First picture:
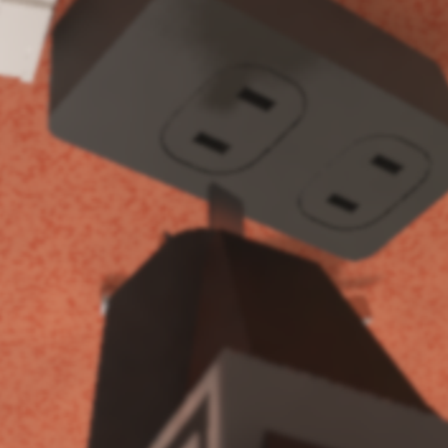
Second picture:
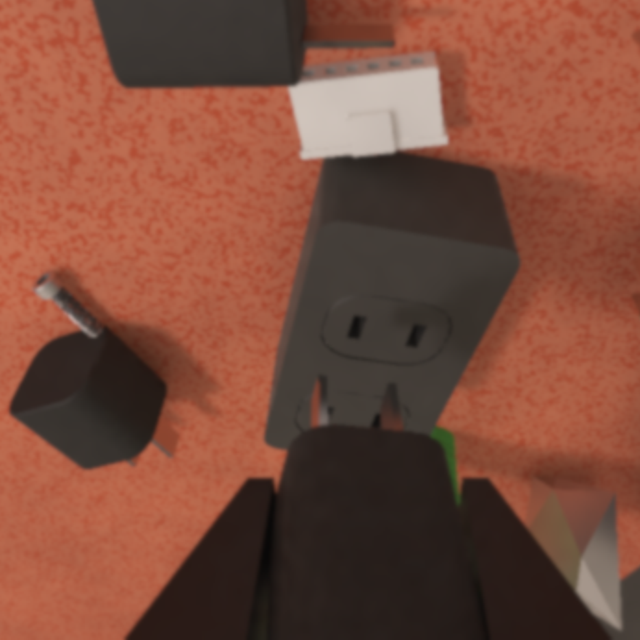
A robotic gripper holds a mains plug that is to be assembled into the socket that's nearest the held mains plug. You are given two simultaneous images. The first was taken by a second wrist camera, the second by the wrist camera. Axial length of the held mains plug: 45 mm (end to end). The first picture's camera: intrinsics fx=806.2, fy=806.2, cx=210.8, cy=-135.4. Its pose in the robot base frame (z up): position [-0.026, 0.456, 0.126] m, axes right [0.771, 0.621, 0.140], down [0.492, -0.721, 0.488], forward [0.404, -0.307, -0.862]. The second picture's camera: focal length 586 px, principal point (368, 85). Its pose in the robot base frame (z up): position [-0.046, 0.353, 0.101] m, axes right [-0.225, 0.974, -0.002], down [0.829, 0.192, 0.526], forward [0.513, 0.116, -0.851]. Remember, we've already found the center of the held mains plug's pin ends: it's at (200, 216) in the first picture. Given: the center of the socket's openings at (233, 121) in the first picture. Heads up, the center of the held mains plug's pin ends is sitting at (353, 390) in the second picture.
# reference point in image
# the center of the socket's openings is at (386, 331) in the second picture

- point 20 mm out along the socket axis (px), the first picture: (254, 217)
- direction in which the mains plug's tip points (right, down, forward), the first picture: [-0.01, -0.35, 0.94]
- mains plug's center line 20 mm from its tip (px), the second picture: (362, 503)
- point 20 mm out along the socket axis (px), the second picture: (389, 430)
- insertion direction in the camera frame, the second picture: [0.00, -0.53, 0.85]
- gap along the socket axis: 16 mm
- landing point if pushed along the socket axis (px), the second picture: (355, 313)
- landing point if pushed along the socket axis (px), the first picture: (189, 138)
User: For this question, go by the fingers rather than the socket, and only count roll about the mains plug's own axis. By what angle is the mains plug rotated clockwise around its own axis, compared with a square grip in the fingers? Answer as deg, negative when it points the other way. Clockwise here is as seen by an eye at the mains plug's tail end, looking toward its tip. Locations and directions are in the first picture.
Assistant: 13
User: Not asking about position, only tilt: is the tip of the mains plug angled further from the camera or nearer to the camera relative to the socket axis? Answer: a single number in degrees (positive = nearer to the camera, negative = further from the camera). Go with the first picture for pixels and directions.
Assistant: -10
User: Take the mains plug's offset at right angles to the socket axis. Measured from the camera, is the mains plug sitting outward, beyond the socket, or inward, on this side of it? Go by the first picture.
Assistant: Outward
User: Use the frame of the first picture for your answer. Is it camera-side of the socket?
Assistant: No.
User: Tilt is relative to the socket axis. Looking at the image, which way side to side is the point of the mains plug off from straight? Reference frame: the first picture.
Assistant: Right
